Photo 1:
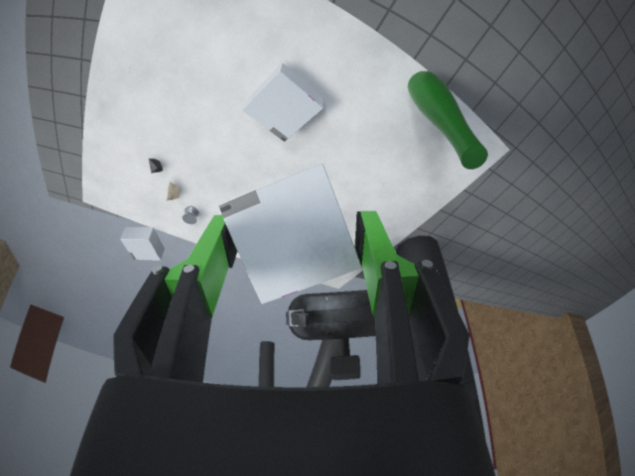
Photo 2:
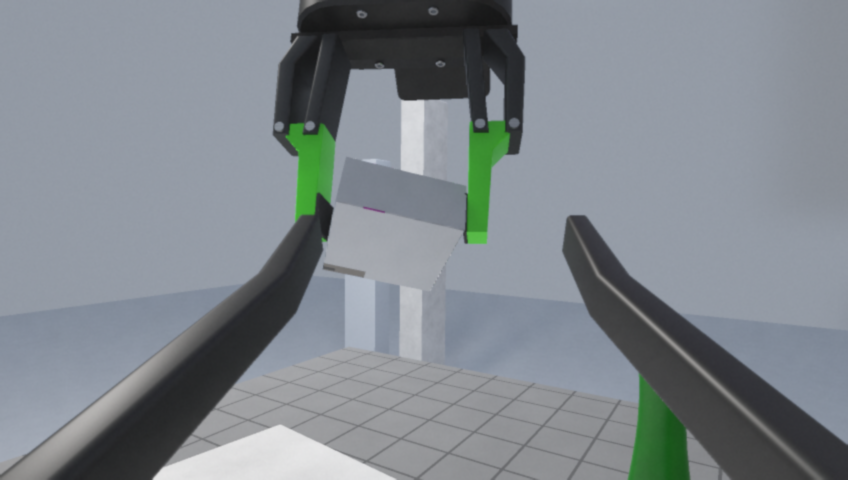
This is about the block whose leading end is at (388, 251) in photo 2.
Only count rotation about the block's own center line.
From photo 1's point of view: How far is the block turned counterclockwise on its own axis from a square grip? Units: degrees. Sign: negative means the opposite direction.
19.9
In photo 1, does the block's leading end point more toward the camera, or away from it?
away
